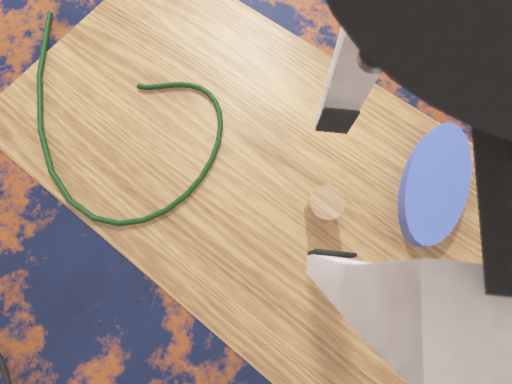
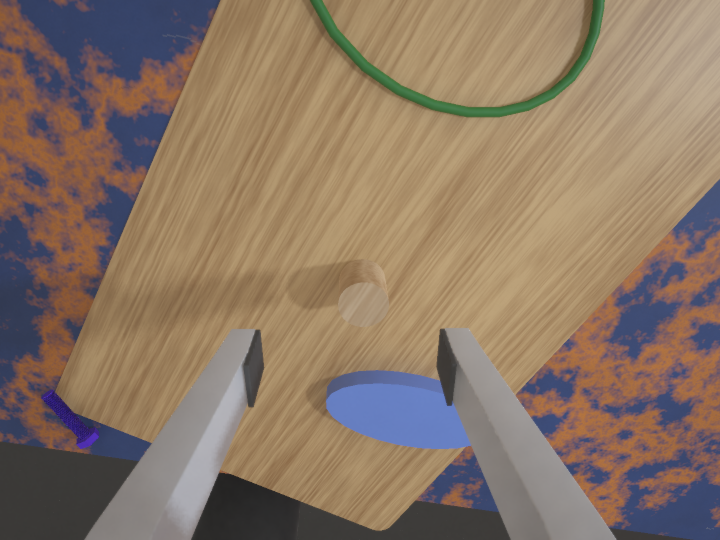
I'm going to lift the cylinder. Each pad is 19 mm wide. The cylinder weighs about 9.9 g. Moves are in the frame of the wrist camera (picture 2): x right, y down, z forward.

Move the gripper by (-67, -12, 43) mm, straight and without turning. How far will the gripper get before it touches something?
All the way

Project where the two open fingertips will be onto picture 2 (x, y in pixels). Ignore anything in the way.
(146, 310) and (289, 309)

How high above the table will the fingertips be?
39 mm

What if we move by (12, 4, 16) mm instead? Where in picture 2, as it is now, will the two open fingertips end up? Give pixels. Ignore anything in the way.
(298, 351) and (459, 350)

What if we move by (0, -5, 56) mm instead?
(285, 321) and (419, 320)
